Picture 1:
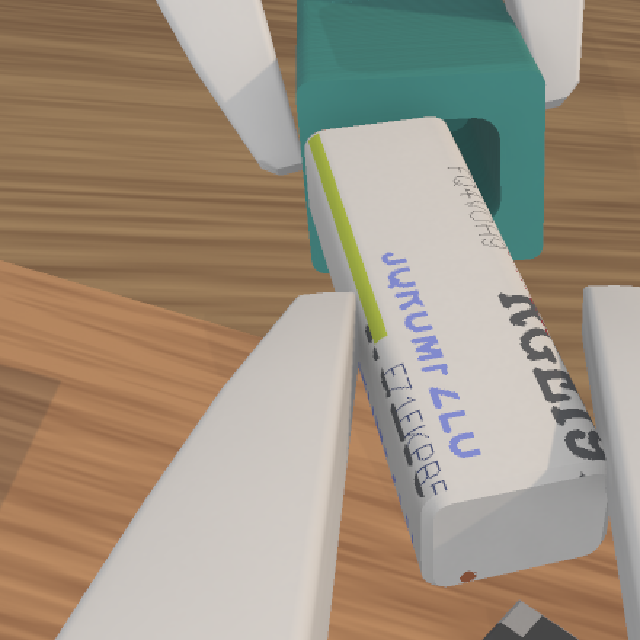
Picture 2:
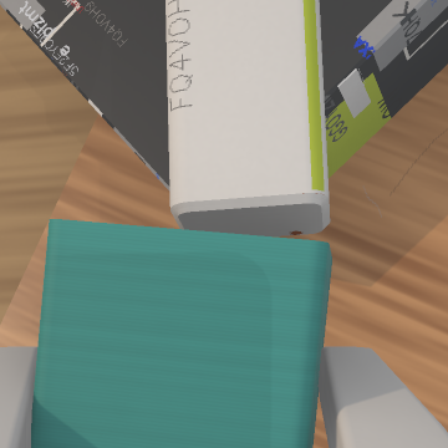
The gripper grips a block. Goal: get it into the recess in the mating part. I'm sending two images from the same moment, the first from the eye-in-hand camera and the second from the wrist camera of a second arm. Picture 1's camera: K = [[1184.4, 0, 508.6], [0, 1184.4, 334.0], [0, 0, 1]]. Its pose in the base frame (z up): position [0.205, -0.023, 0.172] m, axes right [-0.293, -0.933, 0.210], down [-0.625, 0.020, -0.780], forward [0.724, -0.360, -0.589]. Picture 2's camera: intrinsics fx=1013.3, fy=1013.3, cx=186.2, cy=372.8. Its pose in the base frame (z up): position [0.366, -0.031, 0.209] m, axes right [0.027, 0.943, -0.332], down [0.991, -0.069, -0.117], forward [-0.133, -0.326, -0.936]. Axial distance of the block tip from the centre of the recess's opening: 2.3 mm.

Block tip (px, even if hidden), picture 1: (377, 165)
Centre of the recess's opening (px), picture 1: (425, 175)
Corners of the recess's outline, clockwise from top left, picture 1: (345, 125), (500, 116), (500, 223), (353, 232)
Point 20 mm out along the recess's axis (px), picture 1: (441, 244)
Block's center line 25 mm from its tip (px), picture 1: (425, 287)
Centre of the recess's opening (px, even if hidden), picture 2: (201, 241)
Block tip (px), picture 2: (252, 223)
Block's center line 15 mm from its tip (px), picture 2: (248, 103)
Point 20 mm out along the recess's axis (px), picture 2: (217, 75)
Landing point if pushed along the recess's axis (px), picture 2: (250, 243)
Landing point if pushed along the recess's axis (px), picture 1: (376, 158)

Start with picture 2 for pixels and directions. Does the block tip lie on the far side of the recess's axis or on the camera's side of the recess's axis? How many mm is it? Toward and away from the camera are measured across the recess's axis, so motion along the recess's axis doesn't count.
3.6 mm to the camera's side

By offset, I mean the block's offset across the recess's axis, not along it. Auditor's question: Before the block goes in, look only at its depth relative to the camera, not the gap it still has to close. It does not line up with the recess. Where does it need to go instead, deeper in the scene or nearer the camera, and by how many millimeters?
Deeper in the scene, 3.6 mm

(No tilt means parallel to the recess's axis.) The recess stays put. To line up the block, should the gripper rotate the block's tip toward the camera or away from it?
Rotate the tip 12° away from the camera.

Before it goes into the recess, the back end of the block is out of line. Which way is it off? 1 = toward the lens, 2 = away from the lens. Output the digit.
2

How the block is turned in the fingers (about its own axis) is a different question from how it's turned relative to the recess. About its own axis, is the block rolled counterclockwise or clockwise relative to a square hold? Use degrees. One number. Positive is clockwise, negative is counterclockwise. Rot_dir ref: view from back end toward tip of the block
3

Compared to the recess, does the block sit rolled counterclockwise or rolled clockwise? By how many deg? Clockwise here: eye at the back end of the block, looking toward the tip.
0°

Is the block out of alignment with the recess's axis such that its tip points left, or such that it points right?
Right

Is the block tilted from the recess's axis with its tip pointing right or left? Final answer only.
Right

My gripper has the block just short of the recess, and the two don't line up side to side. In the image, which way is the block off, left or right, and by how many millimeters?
Right, 5.9 mm

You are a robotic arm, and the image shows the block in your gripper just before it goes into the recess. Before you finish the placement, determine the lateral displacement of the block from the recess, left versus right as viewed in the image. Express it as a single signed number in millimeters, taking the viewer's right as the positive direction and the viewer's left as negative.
+5.9 mm
